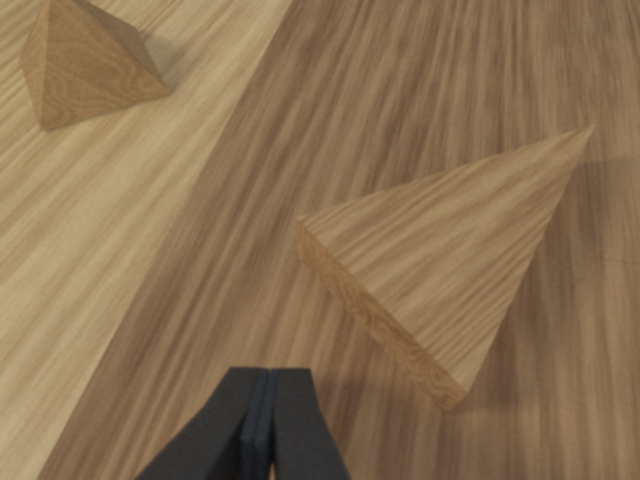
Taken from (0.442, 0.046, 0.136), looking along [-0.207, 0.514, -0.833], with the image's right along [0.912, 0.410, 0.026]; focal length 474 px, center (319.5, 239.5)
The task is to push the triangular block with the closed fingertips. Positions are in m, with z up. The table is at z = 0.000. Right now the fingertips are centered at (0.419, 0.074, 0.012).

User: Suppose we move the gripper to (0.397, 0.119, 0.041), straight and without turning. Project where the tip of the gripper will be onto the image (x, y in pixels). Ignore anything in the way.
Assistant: (270, 171)

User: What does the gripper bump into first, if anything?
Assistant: Nothing

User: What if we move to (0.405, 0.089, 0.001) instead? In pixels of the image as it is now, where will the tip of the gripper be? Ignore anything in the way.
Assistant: (256, 337)

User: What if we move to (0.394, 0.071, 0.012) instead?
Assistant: (183, 361)

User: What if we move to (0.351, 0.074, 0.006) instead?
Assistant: (70, 302)

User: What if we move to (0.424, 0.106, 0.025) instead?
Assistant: (340, 275)
